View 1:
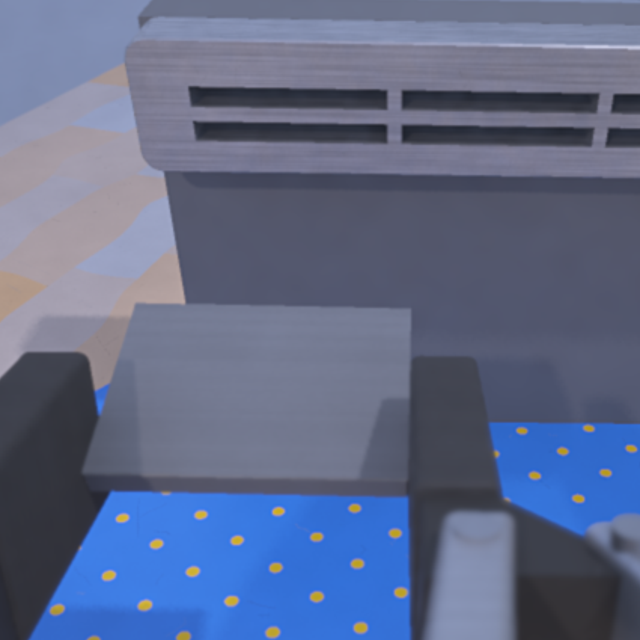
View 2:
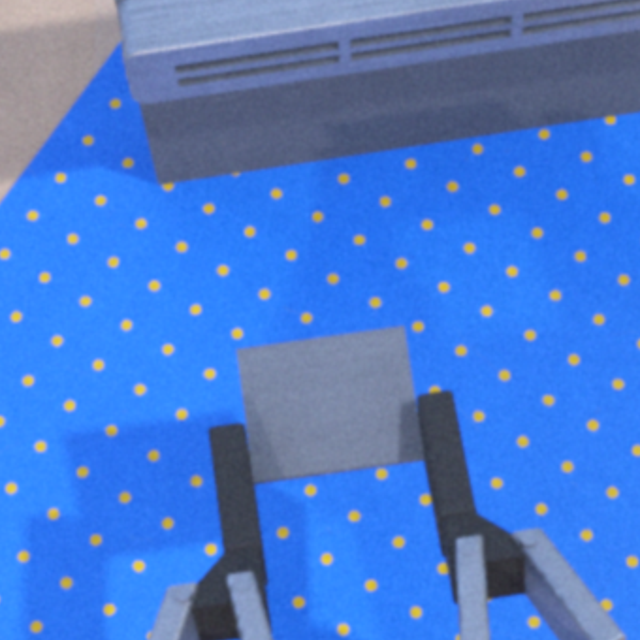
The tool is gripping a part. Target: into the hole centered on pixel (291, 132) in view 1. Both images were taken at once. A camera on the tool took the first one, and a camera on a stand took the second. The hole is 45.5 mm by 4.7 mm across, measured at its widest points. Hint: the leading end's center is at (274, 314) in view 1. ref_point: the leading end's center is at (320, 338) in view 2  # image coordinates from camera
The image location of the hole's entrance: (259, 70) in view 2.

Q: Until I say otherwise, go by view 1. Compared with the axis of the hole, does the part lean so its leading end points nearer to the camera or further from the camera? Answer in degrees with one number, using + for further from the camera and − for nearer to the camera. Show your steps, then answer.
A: If it were straight, the part would be seen about 32° from end-on
It's seen about 42° from end-on
Its rear end leans 42 - 32 = 10° further from the camera, so its leading end points nearer to the camera
So: -10
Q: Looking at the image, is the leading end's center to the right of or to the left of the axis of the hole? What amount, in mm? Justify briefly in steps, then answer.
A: Leading end at (274, 314), hole at (291, 132)
Gap along the axis ≈ 82.2 mm
Pushed straight in, it lands at (312, 133)
Its miss has a component of 21.3 px to the right
Scale that way ≈ 4.34 px/mm
Offset = 21.3 / 4.34 = 4.9 mm
So: Right, 4.9 mm
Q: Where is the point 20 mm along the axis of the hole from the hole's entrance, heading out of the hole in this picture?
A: (282, 166)
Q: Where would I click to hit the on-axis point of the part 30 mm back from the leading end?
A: (252, 453)
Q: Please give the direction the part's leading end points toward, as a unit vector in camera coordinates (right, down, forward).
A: [0.01, -0.77, 0.63]
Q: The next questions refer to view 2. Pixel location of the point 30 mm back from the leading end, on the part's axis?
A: (336, 449)
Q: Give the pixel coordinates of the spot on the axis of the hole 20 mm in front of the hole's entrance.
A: (268, 134)
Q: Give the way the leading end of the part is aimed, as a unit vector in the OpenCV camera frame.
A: [-0.14, -0.96, 0.25]
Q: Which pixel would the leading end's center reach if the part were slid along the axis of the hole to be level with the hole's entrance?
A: (277, 68)
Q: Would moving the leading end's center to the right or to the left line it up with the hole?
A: Left
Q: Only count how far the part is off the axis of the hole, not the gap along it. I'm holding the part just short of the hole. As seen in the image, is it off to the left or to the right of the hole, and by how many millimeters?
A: To the right, 5.1 mm
